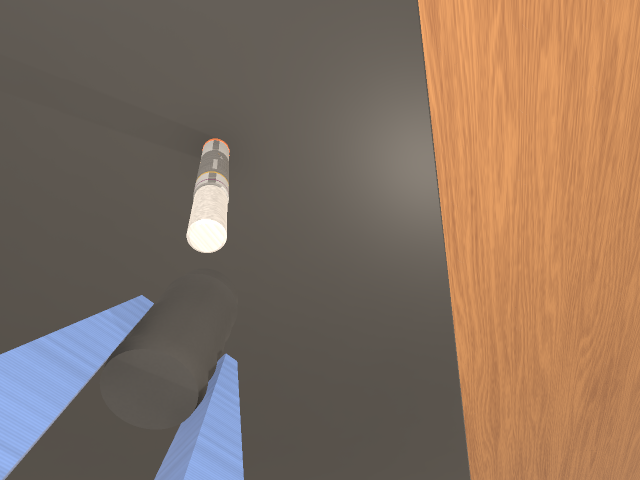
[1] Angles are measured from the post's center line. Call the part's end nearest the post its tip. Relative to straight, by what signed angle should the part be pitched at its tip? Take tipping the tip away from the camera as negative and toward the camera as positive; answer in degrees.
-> +8°
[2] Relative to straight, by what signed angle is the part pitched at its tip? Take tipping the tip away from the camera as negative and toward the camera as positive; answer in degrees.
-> -8°
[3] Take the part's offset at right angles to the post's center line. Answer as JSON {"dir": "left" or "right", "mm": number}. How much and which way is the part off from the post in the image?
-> {"dir": "right", "mm": 2.3}
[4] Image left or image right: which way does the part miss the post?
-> Image right
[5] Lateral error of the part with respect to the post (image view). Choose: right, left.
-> Right
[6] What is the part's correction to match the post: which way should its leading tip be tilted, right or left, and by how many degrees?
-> Left, 14 degrees
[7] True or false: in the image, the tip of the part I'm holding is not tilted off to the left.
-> True
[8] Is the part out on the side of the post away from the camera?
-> Yes
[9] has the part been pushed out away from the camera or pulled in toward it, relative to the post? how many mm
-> pushed out away from the camera, 7.6 mm
